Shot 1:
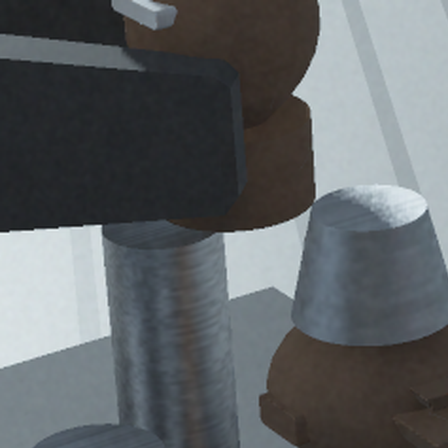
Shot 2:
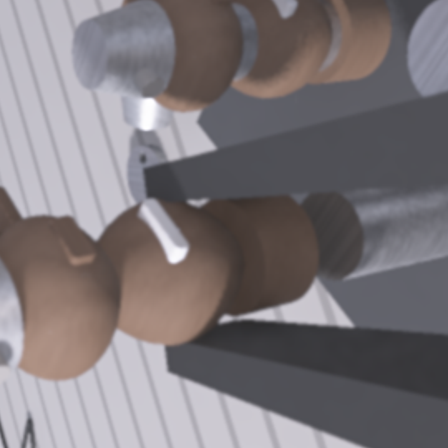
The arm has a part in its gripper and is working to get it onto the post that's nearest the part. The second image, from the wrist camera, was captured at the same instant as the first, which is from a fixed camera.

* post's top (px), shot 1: (161, 224)
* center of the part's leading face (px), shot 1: (235, 201)
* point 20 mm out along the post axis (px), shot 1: (148, 73)
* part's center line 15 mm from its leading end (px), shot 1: (227, 86)
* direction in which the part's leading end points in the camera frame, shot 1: [0.04, 0.88, 0.46]
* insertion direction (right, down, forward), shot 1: [0.05, 0.88, 0.48]
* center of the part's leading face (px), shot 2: (276, 246)
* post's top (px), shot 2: (327, 235)
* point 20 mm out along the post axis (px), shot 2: (229, 255)
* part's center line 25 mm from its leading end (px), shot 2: (155, 273)
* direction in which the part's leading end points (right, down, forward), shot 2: [0.90, -0.18, 0.40]
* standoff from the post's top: 2.8 mm
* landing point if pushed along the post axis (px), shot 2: (289, 243)
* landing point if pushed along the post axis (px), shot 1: (236, 222)

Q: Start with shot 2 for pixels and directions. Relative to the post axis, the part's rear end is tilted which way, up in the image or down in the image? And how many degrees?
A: down, 1°

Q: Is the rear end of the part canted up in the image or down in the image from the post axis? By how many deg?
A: down, 1°

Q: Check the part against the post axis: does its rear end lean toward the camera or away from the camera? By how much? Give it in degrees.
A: 0°

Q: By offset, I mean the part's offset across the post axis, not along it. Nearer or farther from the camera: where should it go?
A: nearer

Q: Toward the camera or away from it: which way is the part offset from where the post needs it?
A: Away

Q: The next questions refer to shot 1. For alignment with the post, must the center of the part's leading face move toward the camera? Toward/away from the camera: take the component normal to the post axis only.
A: no

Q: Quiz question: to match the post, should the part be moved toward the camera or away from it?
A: Away from it
